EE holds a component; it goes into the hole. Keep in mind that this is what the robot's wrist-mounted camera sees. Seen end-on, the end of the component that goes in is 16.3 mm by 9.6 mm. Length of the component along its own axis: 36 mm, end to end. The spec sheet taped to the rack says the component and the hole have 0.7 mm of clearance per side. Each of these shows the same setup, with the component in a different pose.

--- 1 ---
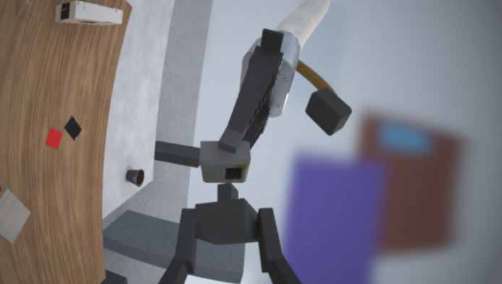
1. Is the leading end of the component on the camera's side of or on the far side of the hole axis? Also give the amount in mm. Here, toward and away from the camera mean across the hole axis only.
camera's side, 1.1 mm
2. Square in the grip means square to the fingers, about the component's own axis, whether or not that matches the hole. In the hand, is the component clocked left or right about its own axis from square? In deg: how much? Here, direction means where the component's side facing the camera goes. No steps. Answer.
left, 22 degrees
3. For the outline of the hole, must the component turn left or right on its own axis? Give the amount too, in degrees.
right, 22 degrees
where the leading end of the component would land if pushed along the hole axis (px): x=227, y=173
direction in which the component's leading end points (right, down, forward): [0.00, -0.81, 0.59]

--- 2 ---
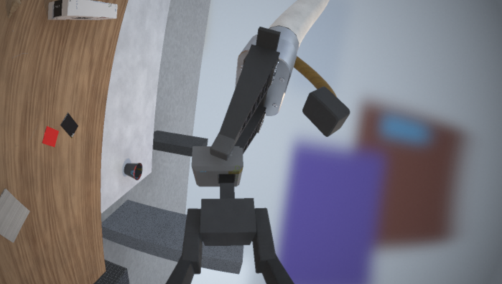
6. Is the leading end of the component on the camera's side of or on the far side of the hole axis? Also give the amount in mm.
0.0 mm
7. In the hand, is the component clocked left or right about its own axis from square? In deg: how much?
left, 1 degree
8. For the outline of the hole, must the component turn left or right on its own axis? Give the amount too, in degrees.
right, 1 degree
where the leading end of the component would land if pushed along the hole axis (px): x=226, y=179
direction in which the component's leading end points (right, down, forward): [0.00, -0.75, 0.66]

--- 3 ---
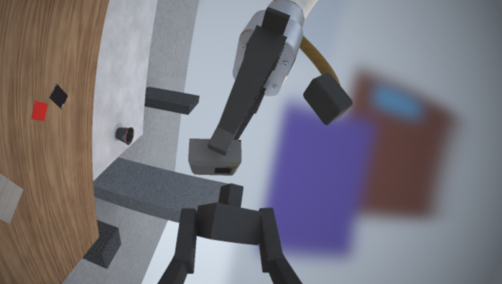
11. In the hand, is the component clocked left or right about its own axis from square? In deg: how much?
right, 24 degrees
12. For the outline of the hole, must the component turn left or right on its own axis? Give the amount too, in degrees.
left, 20 degrees
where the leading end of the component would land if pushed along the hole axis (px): x=231, y=170
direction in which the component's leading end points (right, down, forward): [0.16, -0.89, 0.43]

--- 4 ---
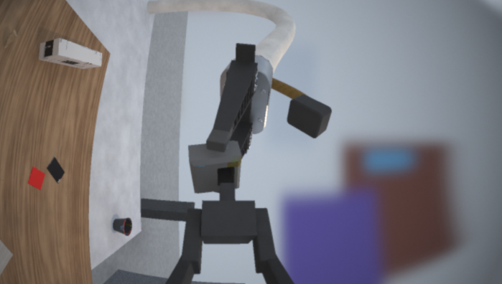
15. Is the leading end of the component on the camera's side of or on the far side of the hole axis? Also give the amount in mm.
far side, 5.9 mm
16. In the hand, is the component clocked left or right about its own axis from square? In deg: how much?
right, 1 degree
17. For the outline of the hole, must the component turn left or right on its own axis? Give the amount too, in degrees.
left, 1 degree
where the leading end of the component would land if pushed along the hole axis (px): x=225, y=181
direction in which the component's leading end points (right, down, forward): [0.00, -0.81, 0.59]

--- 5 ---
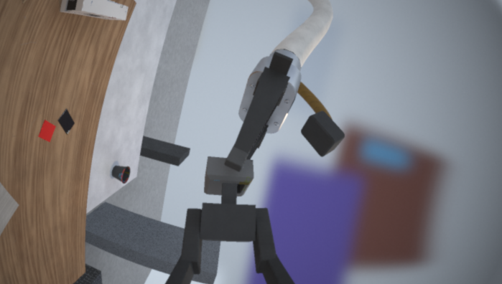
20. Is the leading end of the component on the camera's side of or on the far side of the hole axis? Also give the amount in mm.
camera's side, 19.4 mm
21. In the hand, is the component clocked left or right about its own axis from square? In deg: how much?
0 degrees
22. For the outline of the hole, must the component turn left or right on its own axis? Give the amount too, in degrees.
right, 7 degrees
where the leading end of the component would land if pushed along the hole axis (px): x=229, y=178
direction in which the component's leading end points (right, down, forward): [0.05, -0.88, 0.48]

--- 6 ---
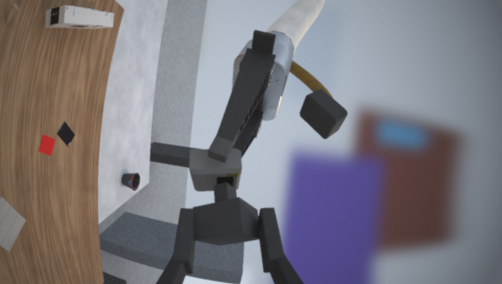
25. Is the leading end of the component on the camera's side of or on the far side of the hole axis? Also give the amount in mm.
far side, 0.1 mm
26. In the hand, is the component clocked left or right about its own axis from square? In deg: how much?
left, 27 degrees
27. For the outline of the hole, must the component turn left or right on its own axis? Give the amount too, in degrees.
right, 27 degrees
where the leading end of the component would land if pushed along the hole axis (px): x=225, y=182
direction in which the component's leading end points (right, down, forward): [-0.07, -0.81, 0.58]

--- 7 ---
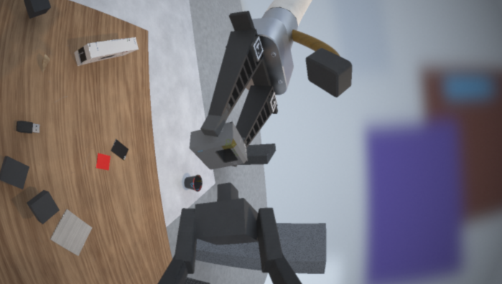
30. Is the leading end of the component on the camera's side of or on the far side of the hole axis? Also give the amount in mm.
camera's side, 0.3 mm
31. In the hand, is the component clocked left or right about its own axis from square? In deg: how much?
left, 22 degrees
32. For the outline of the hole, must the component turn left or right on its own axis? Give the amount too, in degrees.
0 degrees
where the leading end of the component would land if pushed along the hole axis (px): x=227, y=155
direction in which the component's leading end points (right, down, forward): [0.00, -0.81, 0.59]

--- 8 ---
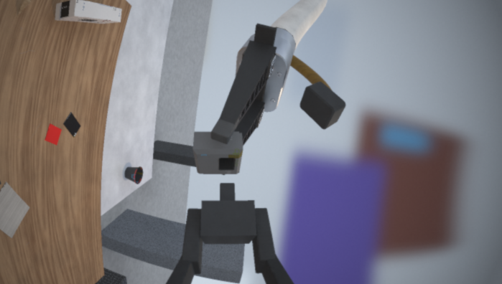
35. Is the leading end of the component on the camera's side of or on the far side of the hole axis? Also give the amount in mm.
0.0 mm
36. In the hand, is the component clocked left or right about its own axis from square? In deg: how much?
0 degrees
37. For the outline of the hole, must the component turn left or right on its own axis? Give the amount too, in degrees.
0 degrees
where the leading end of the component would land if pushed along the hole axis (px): x=226, y=164
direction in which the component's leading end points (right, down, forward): [0.00, -0.81, 0.59]
